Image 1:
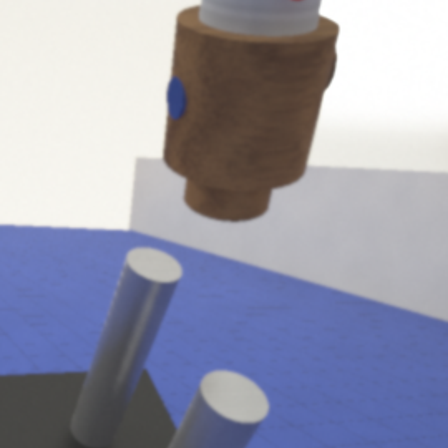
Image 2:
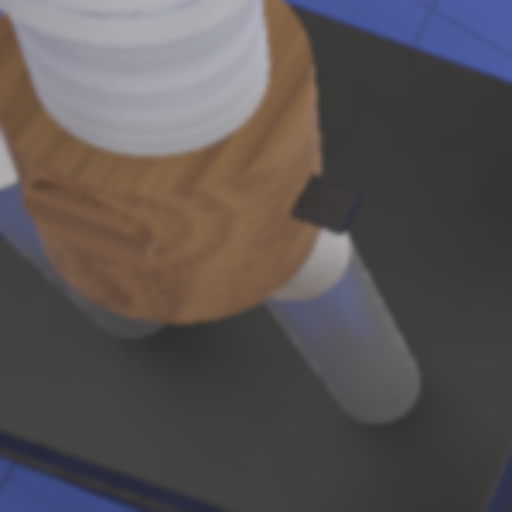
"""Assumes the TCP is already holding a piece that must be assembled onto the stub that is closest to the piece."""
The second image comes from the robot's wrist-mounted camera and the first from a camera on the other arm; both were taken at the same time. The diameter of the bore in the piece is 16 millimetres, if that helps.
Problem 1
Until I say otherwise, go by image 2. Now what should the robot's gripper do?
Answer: Tilt the piece's tail end 8° left and 9° down in the image, pivoting on its leading end. Shift the piece 7 mm right and 9 mm up in the image. Then push it straight on.
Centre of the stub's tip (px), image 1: [154, 264]
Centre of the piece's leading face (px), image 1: [225, 202]
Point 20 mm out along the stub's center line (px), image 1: [180, 195]
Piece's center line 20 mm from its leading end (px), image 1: [240, 117]
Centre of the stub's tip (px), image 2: [295, 252]
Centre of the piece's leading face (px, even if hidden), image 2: [193, 250]
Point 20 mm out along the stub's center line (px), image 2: [260, 196]
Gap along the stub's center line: 21 mm
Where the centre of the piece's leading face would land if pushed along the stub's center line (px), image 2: [237, 306]
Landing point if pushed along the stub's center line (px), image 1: [195, 274]
